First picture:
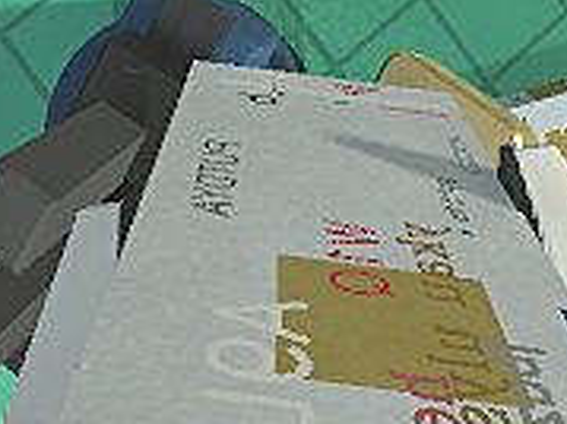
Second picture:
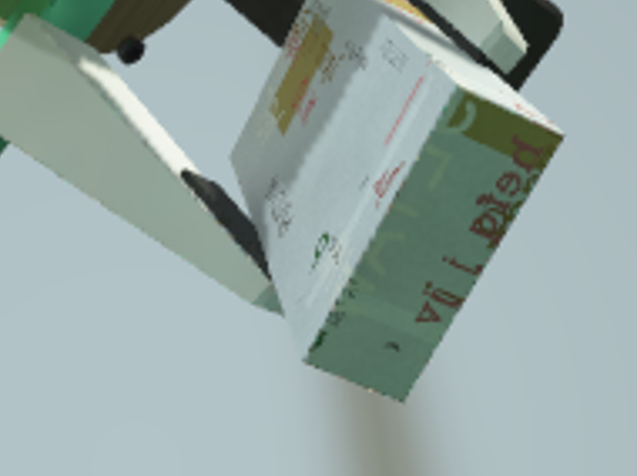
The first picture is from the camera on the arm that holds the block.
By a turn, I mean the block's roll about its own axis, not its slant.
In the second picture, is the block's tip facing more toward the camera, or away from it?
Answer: Toward

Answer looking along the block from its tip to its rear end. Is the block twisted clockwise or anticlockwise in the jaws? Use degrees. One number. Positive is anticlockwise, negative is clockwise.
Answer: +13.9
